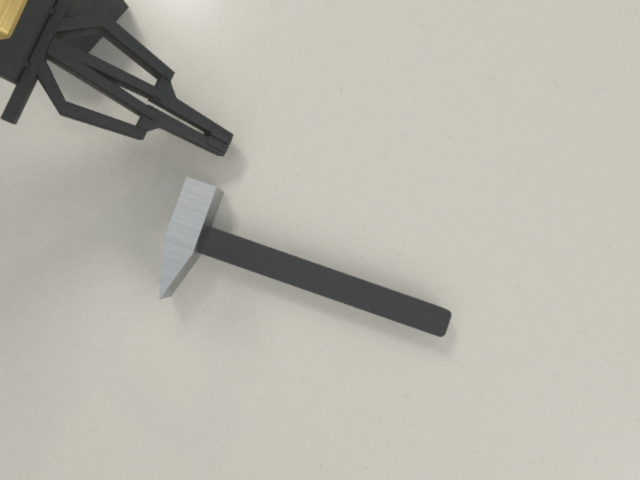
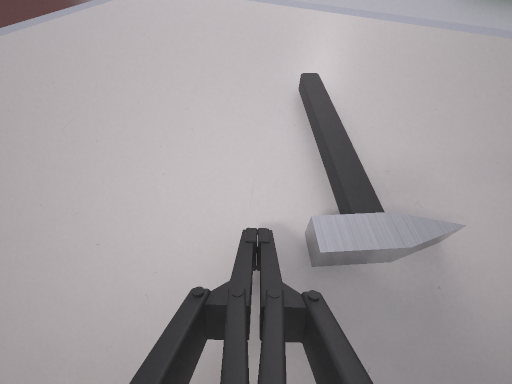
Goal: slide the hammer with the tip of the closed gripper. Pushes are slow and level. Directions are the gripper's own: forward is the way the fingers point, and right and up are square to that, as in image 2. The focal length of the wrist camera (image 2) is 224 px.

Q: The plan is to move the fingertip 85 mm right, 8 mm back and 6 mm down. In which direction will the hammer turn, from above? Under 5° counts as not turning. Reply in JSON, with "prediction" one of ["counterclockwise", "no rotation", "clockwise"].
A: {"prediction": "counterclockwise"}

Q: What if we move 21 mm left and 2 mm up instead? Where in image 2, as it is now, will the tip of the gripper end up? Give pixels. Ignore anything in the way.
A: (225, 238)
